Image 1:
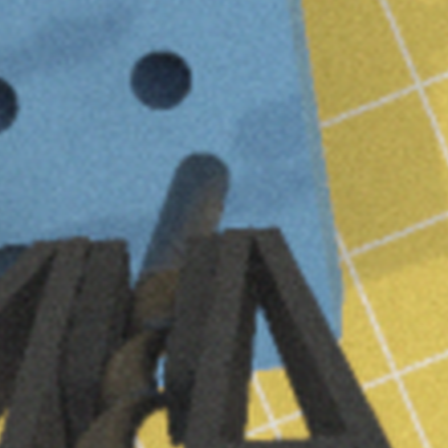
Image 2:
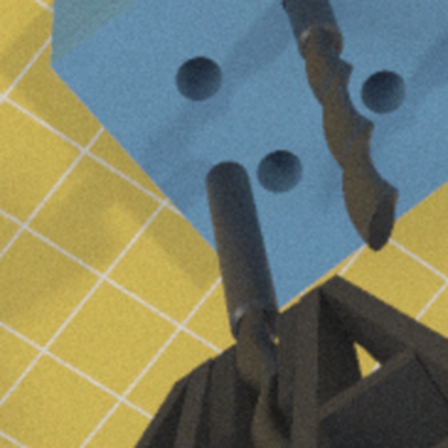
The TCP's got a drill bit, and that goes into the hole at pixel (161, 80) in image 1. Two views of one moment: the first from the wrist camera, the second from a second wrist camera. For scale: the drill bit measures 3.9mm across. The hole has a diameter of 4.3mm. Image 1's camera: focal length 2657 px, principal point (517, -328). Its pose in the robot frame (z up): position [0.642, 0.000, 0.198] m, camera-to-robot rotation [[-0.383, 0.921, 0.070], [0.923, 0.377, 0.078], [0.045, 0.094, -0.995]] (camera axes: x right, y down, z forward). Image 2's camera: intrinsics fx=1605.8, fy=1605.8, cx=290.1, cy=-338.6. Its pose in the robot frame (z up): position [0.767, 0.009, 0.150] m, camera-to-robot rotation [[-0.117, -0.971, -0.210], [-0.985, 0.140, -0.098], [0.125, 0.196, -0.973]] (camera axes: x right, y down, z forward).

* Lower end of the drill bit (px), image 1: (202, 178)
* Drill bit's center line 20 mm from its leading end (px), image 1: (169, 280)
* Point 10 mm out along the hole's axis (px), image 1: (147, 117)
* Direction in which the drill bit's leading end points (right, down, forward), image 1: [-0.02, -0.12, 0.99]
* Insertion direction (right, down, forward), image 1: [-0.05, -0.09, 0.99]
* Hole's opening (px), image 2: (279, 171)
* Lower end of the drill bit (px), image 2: (226, 179)
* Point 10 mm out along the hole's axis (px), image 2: (293, 230)
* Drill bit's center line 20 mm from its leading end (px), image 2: (252, 305)
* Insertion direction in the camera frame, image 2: [-0.12, -0.20, 0.97]
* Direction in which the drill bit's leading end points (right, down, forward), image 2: [-0.13, -0.16, 0.98]
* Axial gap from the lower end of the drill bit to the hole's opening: 6.1 mm
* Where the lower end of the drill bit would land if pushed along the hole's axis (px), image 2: (221, 145)
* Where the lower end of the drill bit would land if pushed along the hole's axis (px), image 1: (209, 153)
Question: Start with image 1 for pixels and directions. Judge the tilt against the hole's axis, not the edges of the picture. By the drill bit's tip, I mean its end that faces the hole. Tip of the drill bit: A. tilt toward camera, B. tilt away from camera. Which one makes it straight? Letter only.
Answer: B
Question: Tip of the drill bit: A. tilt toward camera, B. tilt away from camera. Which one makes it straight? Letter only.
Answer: B
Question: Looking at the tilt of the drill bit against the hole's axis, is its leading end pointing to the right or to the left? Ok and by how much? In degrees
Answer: 1.0° right
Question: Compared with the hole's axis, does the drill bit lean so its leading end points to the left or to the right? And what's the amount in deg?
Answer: 1.0° right
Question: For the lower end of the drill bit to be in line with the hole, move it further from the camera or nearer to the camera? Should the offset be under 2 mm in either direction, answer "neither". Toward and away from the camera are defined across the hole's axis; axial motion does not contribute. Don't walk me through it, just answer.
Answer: Nearer
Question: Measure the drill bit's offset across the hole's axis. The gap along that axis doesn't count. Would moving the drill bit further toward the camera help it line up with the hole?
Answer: Yes
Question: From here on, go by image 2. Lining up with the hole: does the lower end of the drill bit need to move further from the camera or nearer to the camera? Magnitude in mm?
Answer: 3.9 mm further
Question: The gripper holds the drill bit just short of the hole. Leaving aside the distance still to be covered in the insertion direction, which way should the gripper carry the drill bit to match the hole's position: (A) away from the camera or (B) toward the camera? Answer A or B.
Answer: A
